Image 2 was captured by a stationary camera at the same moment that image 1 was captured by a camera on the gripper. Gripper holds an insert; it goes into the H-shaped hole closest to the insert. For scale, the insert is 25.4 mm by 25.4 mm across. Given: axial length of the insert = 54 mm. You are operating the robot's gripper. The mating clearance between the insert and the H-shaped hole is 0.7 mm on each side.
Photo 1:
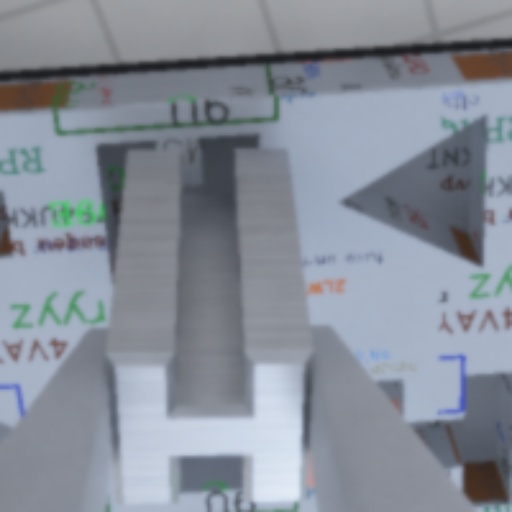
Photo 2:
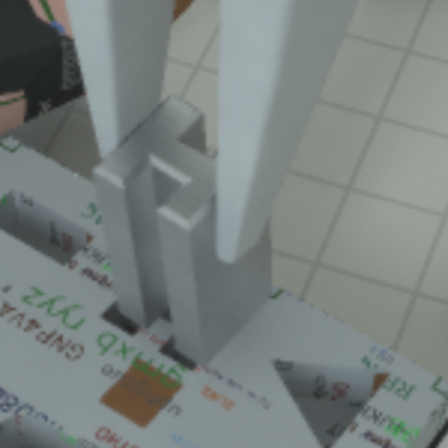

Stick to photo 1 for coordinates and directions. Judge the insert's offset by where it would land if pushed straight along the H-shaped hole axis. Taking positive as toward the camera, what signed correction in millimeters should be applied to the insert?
-1.4 mm
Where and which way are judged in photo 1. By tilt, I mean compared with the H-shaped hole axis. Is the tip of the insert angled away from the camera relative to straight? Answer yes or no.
no
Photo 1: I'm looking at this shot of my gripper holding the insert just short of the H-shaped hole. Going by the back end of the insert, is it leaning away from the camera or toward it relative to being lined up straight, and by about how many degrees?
Away from the camera, 6°
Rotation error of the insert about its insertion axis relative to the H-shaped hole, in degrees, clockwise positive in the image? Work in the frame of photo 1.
+3
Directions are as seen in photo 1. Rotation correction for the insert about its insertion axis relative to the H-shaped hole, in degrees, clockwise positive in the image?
-3
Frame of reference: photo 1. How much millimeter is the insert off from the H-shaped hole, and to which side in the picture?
4.1 mm to the right
